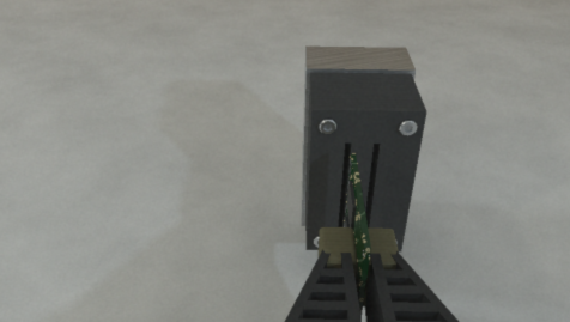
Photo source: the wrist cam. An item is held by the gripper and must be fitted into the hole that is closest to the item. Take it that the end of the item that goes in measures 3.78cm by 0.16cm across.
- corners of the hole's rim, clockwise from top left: (345, 143), (351, 143), (343, 230), (337, 230)
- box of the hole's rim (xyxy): [337, 143, 351, 230]
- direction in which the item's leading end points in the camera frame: [0.02, -0.59, 0.80]
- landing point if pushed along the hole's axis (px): (346, 183)
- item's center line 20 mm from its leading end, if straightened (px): (353, 240)
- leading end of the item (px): (348, 201)
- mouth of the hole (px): (344, 189)
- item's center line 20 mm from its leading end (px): (353, 240)
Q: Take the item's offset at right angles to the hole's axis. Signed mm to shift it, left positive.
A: 1 mm
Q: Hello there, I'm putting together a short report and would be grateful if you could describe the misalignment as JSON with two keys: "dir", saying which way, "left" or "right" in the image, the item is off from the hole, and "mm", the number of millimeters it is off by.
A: {"dir": "right", "mm": 1}
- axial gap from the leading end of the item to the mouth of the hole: 10 mm
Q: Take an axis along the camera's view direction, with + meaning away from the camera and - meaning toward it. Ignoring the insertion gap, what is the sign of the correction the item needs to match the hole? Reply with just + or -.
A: +
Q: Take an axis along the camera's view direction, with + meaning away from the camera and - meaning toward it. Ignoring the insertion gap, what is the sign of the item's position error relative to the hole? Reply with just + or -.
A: -
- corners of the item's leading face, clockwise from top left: (350, 153), (355, 153), (346, 243), (342, 242)
